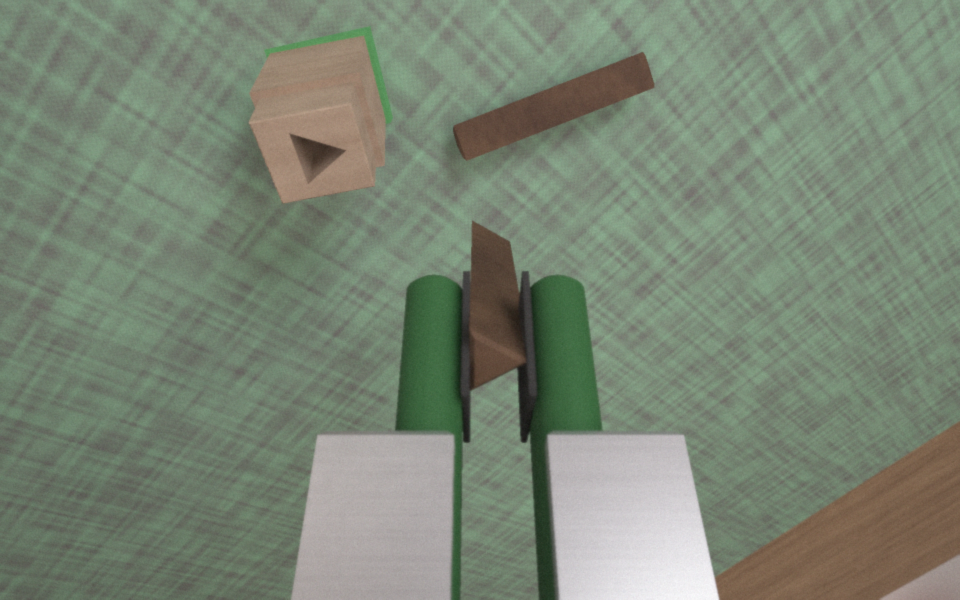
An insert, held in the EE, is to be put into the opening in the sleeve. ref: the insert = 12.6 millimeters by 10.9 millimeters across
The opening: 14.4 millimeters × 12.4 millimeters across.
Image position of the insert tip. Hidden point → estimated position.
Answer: [484, 240]

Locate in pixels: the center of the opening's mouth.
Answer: [314, 156]

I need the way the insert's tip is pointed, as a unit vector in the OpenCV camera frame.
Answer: [0.00, -0.39, 0.92]

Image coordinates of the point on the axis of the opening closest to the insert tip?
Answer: [313, 161]

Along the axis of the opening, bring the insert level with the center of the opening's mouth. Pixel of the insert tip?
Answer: [483, 235]

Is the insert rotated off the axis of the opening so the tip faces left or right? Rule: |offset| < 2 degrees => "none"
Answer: right

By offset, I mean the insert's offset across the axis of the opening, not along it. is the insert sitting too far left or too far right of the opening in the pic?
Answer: too far right

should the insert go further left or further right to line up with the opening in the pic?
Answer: further left

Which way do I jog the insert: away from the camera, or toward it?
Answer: toward

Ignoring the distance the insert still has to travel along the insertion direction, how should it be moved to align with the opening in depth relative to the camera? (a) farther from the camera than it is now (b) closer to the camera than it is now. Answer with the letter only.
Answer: b

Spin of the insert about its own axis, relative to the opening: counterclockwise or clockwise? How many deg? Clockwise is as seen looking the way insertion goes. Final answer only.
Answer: clockwise, 9 degrees

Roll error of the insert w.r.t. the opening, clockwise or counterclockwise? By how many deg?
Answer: clockwise, 9 degrees

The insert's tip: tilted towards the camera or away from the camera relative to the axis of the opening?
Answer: away
